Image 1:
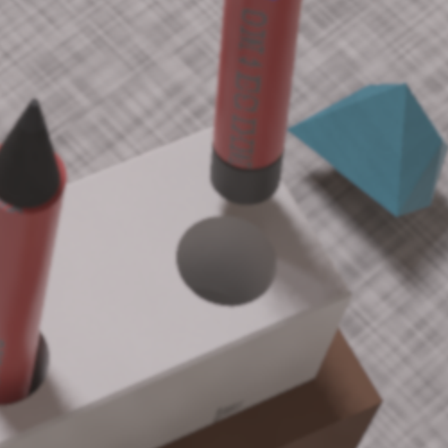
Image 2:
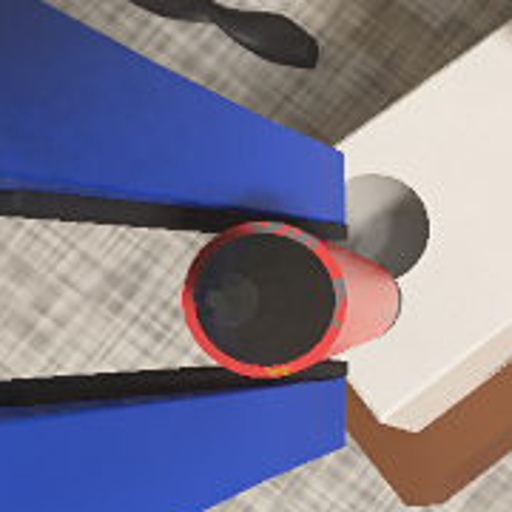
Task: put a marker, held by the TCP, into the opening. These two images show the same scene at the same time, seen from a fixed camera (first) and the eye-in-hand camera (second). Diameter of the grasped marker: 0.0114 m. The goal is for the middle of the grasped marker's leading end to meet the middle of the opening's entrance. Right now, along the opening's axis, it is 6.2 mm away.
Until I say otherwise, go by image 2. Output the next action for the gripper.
Swing the marker's rear end 7.0° to the left and 8.5° toward the top of the picture, pivoting on its bottom. Move the marker 0.0114 m toward the top of the picture. Then push it straight in.
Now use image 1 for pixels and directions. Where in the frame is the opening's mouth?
(226, 260)
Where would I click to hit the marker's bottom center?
(244, 181)
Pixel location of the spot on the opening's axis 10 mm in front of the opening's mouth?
(236, 231)
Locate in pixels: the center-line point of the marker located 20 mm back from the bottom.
(252, 98)
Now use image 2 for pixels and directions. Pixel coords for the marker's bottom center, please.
(359, 300)
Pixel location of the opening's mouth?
(372, 228)
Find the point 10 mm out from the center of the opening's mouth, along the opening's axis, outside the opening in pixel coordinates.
(357, 213)
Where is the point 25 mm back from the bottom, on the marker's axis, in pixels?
(342, 300)
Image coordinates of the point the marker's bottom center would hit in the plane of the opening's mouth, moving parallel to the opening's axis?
(368, 306)
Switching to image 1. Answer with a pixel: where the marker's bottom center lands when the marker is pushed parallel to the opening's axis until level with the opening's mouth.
(238, 199)
